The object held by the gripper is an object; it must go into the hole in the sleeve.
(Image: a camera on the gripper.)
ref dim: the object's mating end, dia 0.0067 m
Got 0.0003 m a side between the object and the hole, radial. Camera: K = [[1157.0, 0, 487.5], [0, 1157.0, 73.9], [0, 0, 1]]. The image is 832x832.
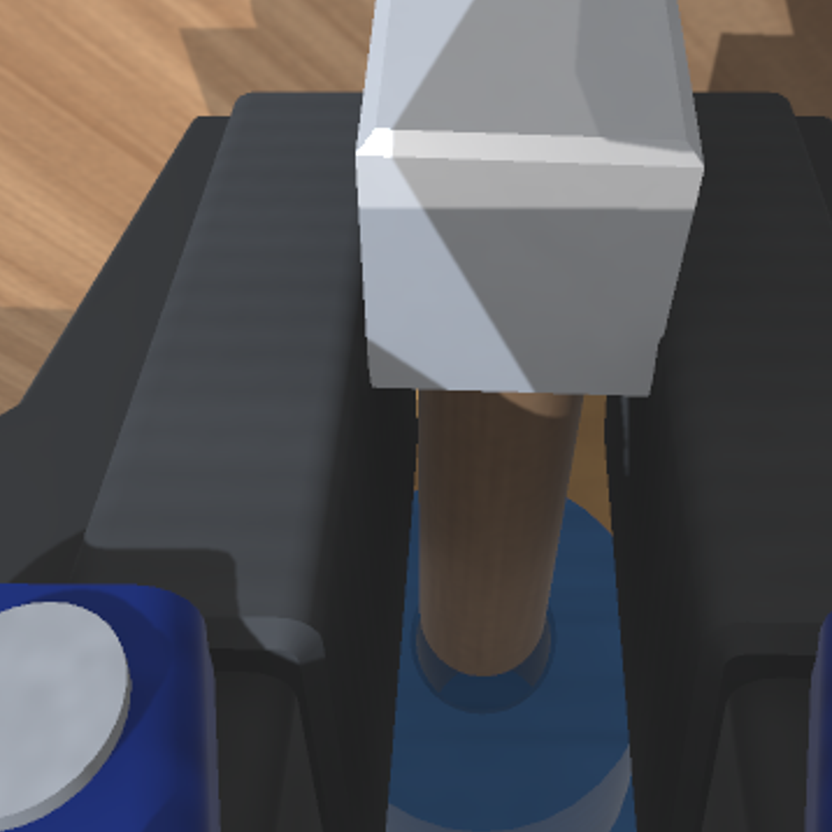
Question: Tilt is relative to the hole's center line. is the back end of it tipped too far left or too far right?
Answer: right
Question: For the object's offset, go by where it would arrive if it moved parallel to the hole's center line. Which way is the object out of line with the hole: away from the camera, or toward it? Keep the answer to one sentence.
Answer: It is out of line away from the camera.
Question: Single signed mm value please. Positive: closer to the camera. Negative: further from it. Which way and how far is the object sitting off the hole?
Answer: -0.6
